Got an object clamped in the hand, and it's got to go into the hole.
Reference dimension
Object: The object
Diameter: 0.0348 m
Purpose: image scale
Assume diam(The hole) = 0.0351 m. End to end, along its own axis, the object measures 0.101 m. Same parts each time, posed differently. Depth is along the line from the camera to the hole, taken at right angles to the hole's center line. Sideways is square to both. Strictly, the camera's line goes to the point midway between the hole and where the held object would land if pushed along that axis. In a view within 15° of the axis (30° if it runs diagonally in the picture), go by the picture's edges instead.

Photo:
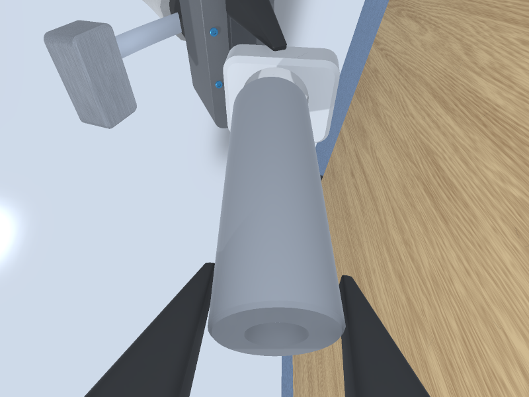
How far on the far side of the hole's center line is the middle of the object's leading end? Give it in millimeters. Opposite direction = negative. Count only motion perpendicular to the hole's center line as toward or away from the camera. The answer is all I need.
-7
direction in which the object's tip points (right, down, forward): [0.00, -0.74, 0.68]

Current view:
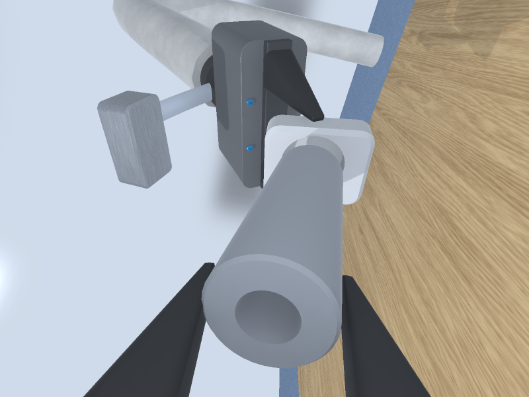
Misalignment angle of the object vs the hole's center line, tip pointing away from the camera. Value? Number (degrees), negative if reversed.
14.7
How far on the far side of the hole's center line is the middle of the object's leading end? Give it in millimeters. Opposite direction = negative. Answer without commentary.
-1
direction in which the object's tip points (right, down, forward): [0.22, -0.39, 0.89]

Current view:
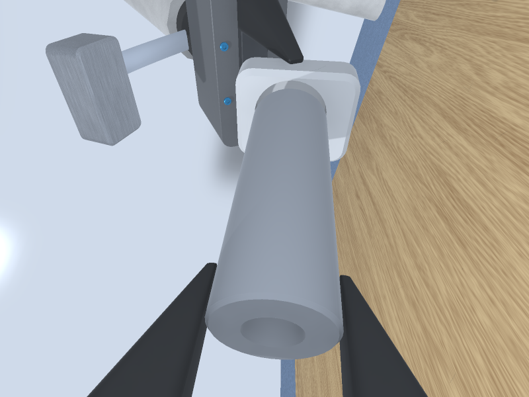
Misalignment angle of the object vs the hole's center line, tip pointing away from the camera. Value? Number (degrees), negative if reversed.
0.0
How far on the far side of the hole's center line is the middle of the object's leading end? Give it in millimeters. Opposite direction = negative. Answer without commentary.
0
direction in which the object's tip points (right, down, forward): [0.10, -0.68, 0.72]

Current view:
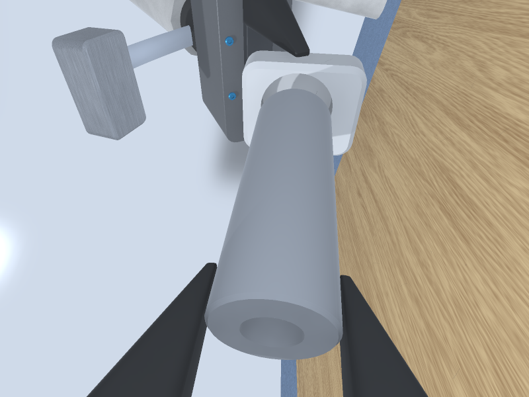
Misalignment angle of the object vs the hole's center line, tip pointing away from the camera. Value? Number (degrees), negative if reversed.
0.0
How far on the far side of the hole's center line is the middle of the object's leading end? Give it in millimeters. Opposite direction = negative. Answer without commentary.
2
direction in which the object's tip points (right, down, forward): [0.12, -0.68, 0.72]

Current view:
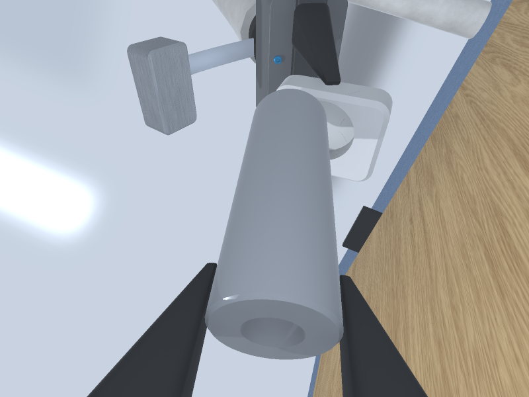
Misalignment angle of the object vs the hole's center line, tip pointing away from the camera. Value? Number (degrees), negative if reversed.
5.4
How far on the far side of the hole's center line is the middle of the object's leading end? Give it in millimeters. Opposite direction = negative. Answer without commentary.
-7
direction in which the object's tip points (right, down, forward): [0.10, -0.68, 0.72]

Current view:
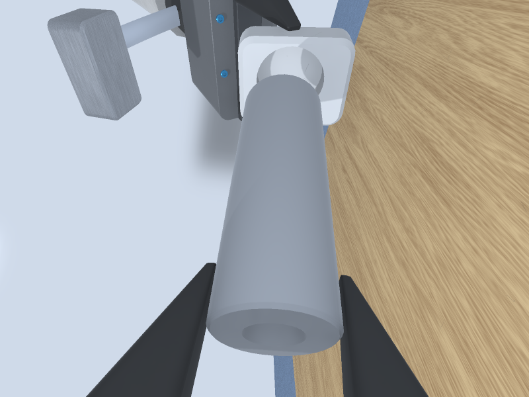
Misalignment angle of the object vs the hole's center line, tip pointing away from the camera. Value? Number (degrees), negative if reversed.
-2.1
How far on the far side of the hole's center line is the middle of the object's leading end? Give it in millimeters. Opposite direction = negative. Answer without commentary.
-1
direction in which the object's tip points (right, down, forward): [0.06, -0.74, 0.67]
